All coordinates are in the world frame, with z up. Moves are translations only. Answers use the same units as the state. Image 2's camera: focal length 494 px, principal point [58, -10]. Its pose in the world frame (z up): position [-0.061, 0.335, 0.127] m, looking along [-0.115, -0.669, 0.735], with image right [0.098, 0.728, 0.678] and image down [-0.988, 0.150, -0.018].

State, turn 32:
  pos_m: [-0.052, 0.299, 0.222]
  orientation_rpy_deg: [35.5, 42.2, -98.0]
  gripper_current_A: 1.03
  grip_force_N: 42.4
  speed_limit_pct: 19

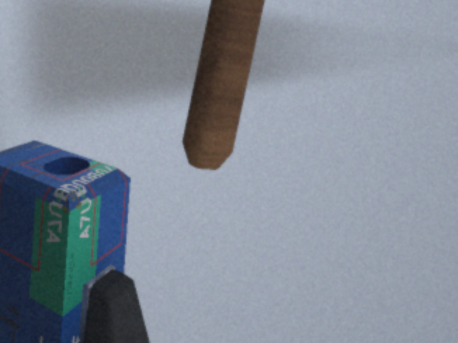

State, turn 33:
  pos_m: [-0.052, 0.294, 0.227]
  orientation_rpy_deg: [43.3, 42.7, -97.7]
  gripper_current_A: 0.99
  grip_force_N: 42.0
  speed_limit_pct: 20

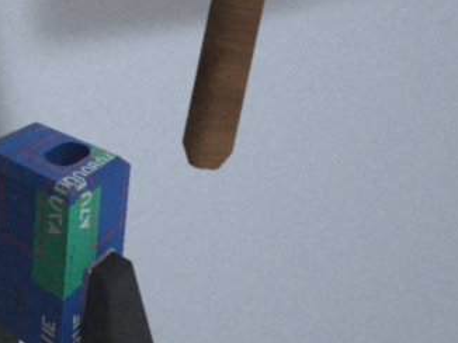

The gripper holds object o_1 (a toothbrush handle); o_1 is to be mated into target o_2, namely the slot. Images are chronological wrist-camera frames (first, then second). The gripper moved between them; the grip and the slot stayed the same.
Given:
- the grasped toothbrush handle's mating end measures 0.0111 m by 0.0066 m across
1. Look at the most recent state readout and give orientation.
[43.3, 42.7, -97.7]

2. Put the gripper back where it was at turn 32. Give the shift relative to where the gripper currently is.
[0.000, 0.005, -0.005]

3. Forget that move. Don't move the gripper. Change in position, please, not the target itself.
[0.000, 0.000, 0.000]
